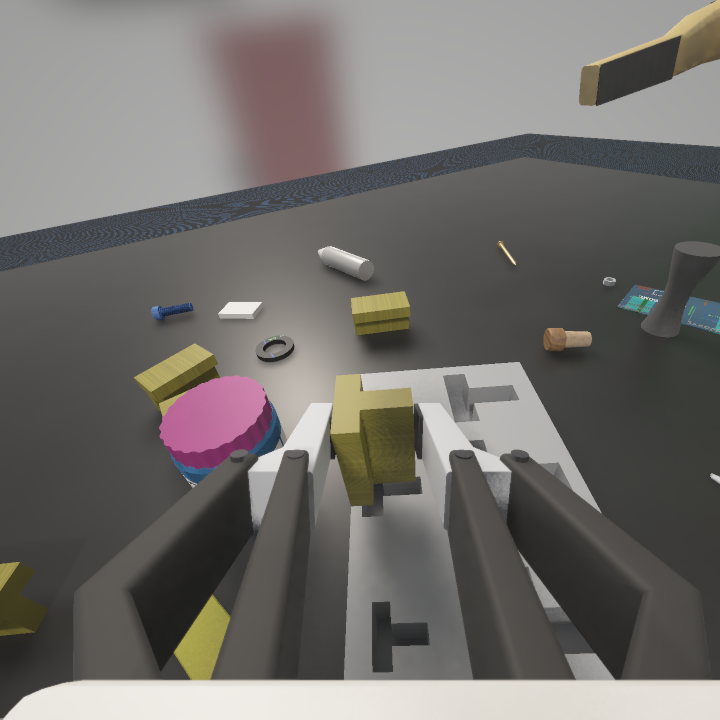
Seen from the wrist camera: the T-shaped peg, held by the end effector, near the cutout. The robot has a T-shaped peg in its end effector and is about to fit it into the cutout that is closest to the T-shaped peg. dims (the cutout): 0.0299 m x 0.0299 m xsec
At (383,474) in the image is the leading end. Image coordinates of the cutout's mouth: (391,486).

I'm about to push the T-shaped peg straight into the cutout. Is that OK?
Not yet. Move the T-shaped peg 3.4 mm right and 2.5 mm to the far side. Then push it straight in.
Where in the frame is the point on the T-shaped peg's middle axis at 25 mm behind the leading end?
(378,442)
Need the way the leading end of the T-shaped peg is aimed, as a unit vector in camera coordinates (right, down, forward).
[0.11, 0.76, 0.65]
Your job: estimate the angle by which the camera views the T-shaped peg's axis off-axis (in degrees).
32
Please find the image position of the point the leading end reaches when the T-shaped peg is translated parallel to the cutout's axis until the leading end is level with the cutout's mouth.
(385,492)
